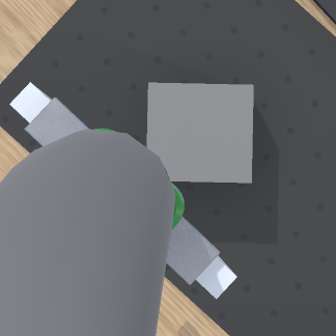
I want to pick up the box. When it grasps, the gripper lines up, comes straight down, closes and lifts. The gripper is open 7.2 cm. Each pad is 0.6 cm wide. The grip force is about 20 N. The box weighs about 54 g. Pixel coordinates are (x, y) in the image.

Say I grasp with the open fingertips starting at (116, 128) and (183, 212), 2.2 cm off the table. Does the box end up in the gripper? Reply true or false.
false
